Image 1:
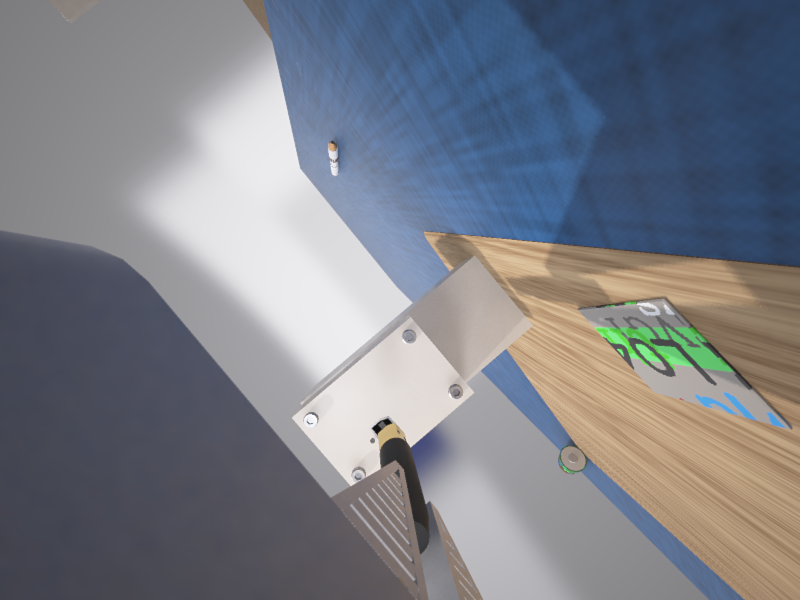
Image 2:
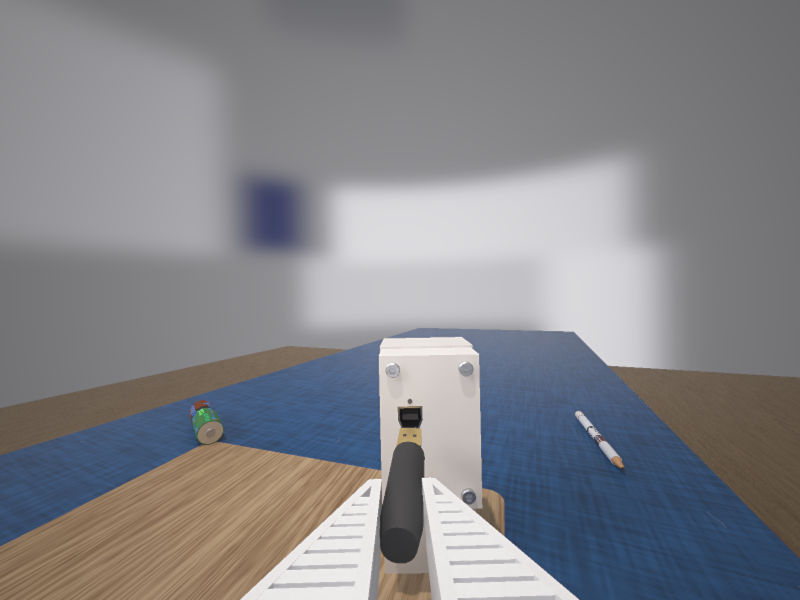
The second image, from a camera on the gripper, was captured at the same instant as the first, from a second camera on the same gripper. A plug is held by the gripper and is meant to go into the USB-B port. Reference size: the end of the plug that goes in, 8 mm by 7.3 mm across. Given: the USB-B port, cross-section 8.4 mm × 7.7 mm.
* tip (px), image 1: [392, 434]
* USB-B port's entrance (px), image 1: [385, 429]
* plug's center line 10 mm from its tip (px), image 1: [394, 448]
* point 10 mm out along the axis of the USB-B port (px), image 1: [385, 441]
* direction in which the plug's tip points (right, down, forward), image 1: [-0.11, -0.04, 0.99]
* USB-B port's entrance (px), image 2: [410, 417]
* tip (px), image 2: [410, 437]
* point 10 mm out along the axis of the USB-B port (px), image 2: [410, 428]
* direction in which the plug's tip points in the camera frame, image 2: [0.09, -0.04, 0.99]
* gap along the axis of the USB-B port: 0.9 cm
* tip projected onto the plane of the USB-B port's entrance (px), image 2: [410, 426]
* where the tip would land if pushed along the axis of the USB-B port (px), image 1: [392, 423]

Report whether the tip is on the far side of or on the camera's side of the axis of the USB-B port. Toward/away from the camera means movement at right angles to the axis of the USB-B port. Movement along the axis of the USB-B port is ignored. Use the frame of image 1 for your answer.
camera's side

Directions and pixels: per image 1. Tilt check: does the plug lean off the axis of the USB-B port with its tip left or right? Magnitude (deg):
4° left

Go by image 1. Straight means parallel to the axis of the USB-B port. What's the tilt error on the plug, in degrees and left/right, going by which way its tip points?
4° left

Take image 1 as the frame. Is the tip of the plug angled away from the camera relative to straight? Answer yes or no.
no

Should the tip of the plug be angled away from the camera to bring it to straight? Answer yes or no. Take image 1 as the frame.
yes

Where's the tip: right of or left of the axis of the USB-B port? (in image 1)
right
